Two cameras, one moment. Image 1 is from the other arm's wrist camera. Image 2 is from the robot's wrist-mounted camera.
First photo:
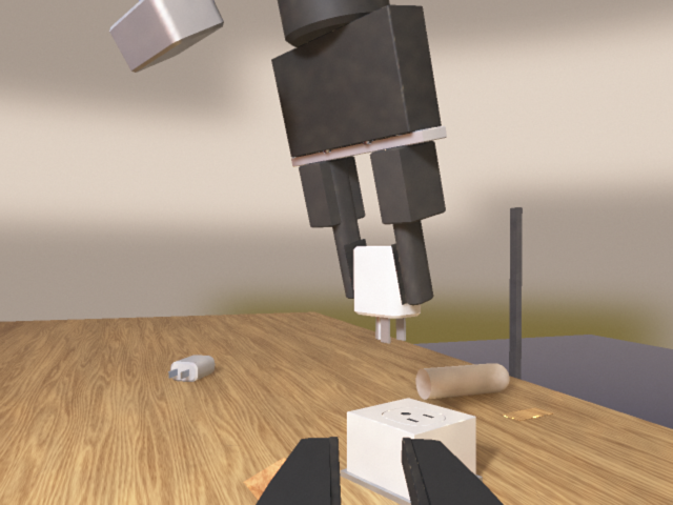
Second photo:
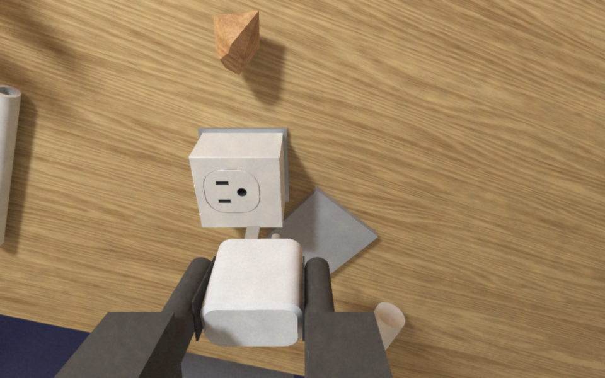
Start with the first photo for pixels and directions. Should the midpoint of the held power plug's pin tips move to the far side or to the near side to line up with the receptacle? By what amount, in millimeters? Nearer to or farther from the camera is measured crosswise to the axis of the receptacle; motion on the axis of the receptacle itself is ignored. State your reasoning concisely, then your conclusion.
The first photo: tip at (387, 340), receptacle at (413, 416)
The second photo: tip at (264, 236), receptacle at (232, 192)
Let g be the gap along the axis, d the offset away from the first photo's camera, and s the offset to the right in the first photo
s ≈ -15.3 mm
In the first photo it looks 42.0 mm out along the axis: 0.96 g + 0.27 d + 0.01 s = 42.0
In the second photo it looks 22.1 mm across the axis (right is positive): 0.9 d - 0.44 s = 22.1
Solving: g = 39.1 mm, d = 17.1 mm
Final answer: near side, 17.1 mm

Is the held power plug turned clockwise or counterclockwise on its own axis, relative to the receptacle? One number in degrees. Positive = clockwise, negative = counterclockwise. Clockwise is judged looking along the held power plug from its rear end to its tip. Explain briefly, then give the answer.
Across its tip, its midline runs from (378, 341) to (395, 339)
Matched to the receptacle, that would run from (378, 341) to (395, 339)
So it's rolled about 0°
Final answer: 0

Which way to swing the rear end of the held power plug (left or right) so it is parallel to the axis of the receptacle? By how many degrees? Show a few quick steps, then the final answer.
Tip at (387, 340)
50 mm back along its center line: (386, 255)
If it were straight, that would be at (387, 255)
The difference has a component of 1.5 px left
At about 1.71 px/mm, that's 1.5 / 1.71 = 0.9 mm
Its rear end leans asin(0.9 / 50) = 1° that way, so its tip points right
Final answer: right, 1 degree

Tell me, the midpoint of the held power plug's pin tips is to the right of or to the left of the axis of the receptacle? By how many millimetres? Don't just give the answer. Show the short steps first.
Tip at (387, 340), receptacle at (413, 416)
Gap along the axis ≈ 38.9 mm
Pushed straight in, it lands at (386, 406)
Its miss has a component of 26.9 px left
Scale that way ≈ 1.76 px/mm
Offset = 26.9 / 1.76 = 15.3 mm
Final answer: left, 15.3 mm

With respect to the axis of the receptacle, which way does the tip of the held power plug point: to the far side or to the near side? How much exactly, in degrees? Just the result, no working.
far side, 1 degree
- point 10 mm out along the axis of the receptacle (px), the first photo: (413, 398)
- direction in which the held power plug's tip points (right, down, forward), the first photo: [0.01, 1.00, 0.01]
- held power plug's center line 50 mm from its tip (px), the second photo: (253, 316)
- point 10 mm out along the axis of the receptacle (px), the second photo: (229, 201)
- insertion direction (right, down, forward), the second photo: [0.00, -0.53, 0.85]
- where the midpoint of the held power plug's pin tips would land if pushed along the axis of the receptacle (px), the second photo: (270, 194)

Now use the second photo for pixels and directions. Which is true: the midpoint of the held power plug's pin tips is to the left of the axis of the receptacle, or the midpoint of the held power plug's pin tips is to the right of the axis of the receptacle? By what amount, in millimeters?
right, 22.6 mm
